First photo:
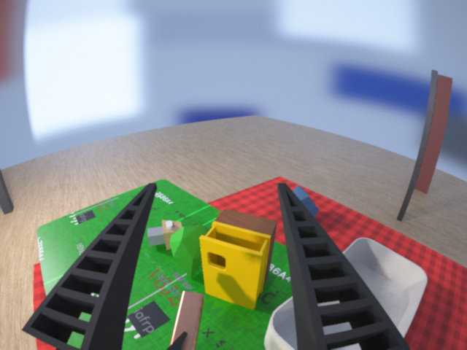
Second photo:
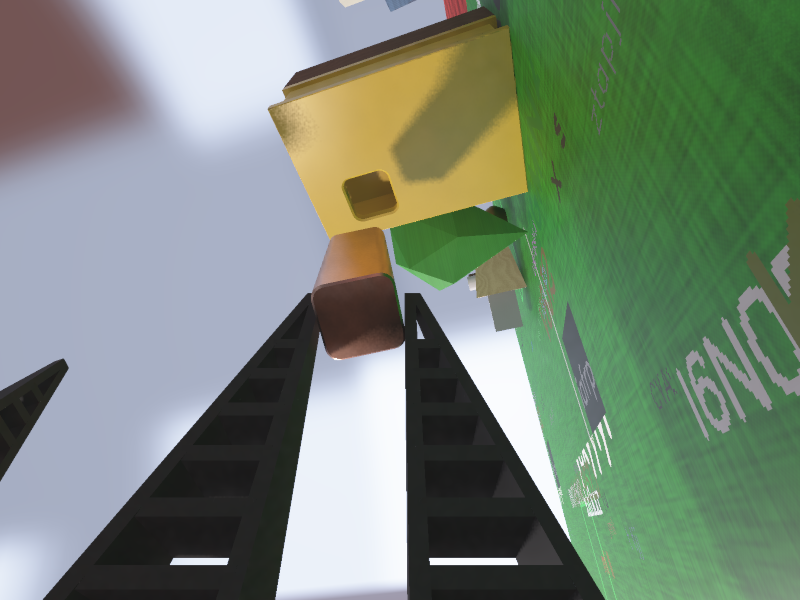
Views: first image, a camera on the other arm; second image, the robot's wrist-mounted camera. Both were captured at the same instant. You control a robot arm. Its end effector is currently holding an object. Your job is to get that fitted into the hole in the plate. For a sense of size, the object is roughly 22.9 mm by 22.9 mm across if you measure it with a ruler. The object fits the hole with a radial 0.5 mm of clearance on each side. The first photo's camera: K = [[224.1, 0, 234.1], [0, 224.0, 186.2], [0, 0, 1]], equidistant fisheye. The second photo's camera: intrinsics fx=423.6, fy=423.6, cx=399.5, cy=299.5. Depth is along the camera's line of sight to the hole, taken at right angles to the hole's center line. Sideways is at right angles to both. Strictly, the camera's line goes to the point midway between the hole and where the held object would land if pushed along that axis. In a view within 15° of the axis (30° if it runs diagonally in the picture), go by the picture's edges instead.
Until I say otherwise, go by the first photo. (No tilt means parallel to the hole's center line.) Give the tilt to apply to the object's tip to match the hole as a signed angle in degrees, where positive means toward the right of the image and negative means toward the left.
+20°
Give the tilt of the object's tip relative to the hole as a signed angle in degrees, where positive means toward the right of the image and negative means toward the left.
-20°
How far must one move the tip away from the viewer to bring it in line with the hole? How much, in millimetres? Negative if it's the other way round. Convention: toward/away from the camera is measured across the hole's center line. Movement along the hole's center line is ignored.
1.1
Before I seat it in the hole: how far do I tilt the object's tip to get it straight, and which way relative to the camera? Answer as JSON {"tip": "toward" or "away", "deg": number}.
{"tip": "away", "deg": 2}
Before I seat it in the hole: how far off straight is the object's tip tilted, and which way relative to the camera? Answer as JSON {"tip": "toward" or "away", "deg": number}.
{"tip": "toward", "deg": 2}
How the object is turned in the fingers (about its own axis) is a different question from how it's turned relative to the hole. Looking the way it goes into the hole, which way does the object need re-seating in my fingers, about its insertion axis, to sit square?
Clockwise
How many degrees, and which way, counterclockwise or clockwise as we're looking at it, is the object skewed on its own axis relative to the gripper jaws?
11 degrees counterclockwise
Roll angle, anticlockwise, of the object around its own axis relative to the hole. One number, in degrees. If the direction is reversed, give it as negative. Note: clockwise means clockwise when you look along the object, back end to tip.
-7
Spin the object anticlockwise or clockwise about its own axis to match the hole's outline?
anticlockwise
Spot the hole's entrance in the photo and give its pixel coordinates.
x=216, y=261
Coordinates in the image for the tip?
x=193, y=296
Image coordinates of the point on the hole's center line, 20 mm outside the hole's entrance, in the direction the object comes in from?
x=208, y=272
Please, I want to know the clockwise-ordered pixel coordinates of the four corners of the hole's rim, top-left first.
x=207, y=251, x=225, y=257, x=225, y=271, x=208, y=265
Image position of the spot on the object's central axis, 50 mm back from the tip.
x=184, y=340
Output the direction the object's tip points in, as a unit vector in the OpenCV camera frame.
[0.09, -0.59, 0.80]
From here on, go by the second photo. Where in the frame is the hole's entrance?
x=370, y=196
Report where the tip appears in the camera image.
x=361, y=257
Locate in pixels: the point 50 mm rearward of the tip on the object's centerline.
x=360, y=299
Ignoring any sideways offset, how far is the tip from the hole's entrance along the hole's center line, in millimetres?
58.4 mm
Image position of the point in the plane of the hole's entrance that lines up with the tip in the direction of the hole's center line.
x=369, y=193
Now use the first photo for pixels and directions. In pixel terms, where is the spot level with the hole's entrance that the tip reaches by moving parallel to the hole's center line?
x=217, y=261
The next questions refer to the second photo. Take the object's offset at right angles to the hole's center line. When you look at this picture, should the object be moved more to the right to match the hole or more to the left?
right
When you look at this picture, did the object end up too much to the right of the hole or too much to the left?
left
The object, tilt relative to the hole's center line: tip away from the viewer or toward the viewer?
away
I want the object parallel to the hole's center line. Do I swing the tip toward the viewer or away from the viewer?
toward
